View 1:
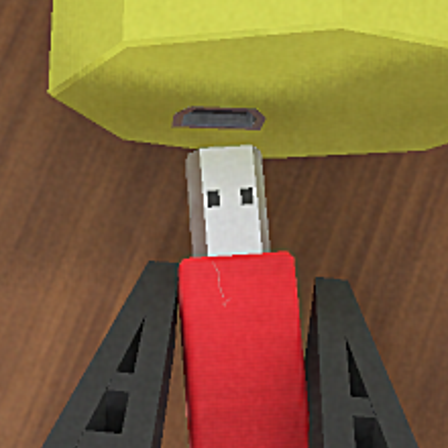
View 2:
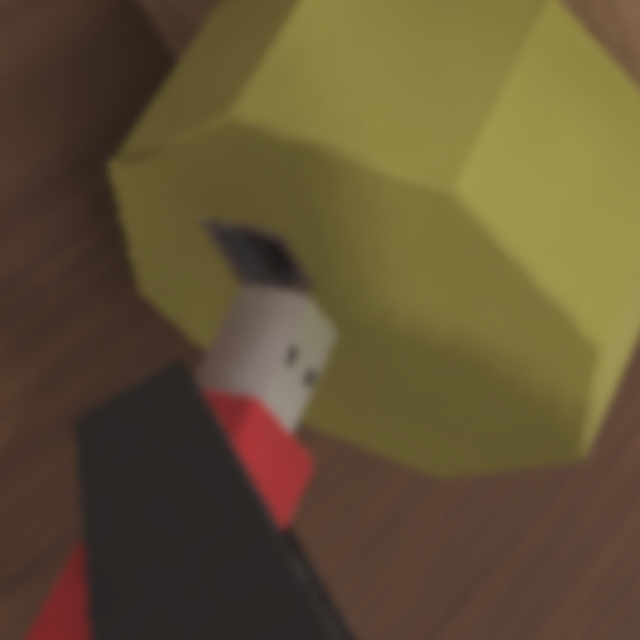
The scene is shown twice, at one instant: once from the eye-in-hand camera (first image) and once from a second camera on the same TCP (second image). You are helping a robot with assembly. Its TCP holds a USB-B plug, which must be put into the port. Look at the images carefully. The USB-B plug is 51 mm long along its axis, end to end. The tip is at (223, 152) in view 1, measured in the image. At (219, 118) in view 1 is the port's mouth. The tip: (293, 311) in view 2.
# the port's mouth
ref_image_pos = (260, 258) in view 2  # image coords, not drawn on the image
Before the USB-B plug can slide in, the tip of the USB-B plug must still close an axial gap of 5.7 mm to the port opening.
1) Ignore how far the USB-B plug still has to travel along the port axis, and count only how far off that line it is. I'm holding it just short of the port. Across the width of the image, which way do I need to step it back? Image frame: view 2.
To the left.
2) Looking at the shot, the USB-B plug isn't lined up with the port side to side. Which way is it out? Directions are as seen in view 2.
Right
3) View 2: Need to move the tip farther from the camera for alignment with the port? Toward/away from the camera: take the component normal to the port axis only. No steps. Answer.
Yes
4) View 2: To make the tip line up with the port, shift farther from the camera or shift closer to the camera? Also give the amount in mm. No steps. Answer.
Farther, 4.9 mm
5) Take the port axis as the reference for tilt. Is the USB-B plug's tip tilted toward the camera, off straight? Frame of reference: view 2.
Yes.
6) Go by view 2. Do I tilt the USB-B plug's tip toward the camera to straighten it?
No.
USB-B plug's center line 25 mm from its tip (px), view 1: (243, 387)
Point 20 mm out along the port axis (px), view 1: (216, 291)
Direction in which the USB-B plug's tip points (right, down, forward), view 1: [-0.07, -0.96, 0.26]
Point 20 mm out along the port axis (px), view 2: (158, 423)
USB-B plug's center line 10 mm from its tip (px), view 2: (248, 403)
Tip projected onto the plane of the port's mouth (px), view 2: (320, 264)
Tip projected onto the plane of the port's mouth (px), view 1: (224, 102)
